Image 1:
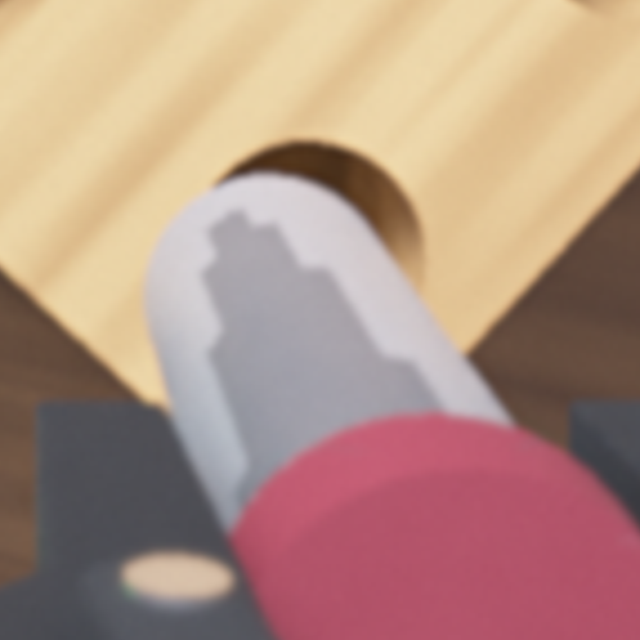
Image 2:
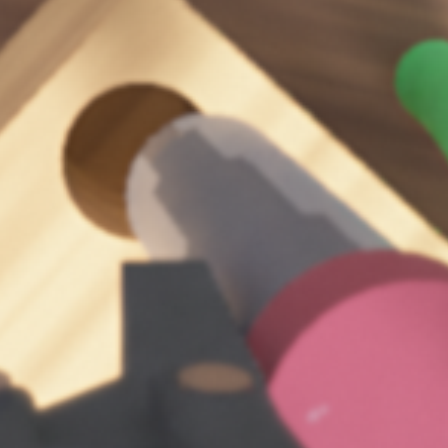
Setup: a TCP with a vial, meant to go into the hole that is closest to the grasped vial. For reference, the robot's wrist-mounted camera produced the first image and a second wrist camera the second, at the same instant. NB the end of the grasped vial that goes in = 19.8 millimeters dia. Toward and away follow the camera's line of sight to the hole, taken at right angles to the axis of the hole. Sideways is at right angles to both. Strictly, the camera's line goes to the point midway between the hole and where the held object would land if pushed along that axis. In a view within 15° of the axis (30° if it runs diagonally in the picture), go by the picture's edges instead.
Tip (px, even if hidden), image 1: (266, 297)
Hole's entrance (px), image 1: (307, 257)
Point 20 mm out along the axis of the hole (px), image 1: (357, 317)
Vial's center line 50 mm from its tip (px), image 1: (377, 523)
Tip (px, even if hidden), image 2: (209, 194)
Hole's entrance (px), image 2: (141, 161)
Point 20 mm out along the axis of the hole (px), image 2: (160, 202)
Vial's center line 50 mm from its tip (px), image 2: (325, 332)
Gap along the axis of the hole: 15 mm
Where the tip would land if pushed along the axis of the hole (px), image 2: (190, 164)
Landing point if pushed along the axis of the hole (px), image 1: (234, 252)
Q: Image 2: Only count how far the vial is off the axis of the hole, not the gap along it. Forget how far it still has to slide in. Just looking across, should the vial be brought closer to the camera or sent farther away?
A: closer
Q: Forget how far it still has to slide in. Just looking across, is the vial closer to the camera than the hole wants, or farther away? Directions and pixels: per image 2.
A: farther away
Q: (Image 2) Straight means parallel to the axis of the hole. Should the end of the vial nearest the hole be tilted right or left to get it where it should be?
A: right
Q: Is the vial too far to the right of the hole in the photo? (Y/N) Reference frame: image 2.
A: Y
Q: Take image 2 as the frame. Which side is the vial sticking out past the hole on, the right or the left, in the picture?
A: right
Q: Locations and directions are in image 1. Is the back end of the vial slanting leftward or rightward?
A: It slants leftward.
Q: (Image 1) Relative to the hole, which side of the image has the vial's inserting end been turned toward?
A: Right
